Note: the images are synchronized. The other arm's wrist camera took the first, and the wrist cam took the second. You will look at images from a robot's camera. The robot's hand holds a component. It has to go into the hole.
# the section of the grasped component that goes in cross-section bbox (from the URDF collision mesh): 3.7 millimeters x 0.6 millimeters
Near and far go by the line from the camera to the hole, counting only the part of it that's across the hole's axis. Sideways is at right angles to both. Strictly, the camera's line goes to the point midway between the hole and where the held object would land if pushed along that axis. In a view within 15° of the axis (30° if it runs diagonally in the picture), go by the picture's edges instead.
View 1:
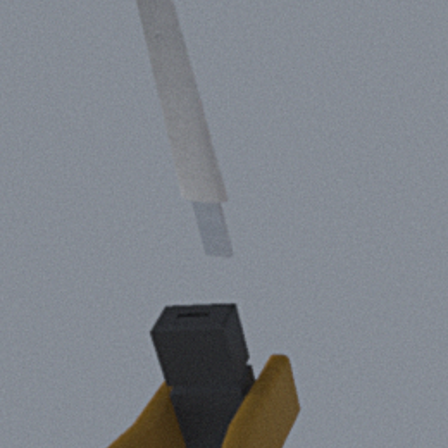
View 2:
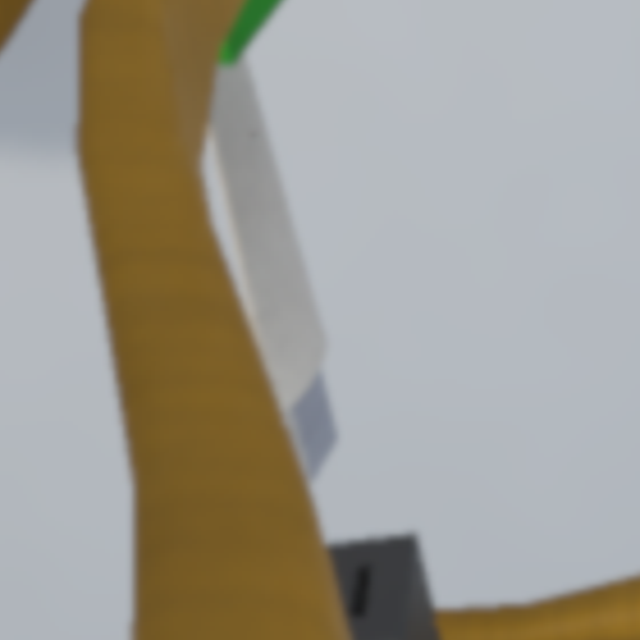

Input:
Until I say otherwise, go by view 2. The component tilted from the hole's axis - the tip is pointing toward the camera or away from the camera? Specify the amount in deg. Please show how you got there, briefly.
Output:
Tip at x=321, y=460
30 mm back along its center line: x=231, y=108
If it were straight, that would be at x=231, y=108
The difference has a component of 0.0 px away from the camera
At about 10.92 px/mm, that's 0.0 / 10.92 = 0.0 mm
Its back end leans asin(0.0 / 30) = 0° that way
Answer: 0°
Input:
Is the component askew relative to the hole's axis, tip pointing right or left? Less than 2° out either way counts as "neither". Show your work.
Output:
Tip at x=321, y=460
30 mm back along its center line: x=231, y=108
If it were straight, that would be at x=231, y=108
The difference has a component of 0.0 px right
At about 18.85 px/mm, that's 0.0 / 18.85 = 0.0 mm
Its back end leans asin(0.0 / 30) = 0° that way
Answer: neither
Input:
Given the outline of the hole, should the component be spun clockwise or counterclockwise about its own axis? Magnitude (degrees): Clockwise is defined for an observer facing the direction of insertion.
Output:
Counterclockwise, 20°
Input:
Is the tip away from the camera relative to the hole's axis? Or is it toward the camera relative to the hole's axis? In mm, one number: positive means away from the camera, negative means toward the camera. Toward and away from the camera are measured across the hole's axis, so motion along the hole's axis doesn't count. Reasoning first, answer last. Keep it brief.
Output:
View 2: tip at x=321, y=460, hole at x=360, y=591
View 1: tip at x=219, y=255, hole at x=193, y=314
Let g be the gap along the axis, d the offset away from view 2's camera, and s the offset to the right in view 2
s ≈ -0.4 mm
In view 2 it looks 8.5 mm out along the axis: 0.65 g + 0.76 d = 8.5
In view 1 it looks 6.5 mm out along the axis: 0.88 g - 0.05 d - 0.48 s = 6.5
Solving: g = 7.4 mm, d = 4.8 mm
Answer: 4.8
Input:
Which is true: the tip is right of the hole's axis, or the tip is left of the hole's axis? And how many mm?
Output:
Left, 0.4 mm
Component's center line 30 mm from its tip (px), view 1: x=157, y=12
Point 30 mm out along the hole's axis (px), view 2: x=276, y=254
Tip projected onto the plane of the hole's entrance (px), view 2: x=340, y=538
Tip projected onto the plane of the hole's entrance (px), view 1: x=232, y=306
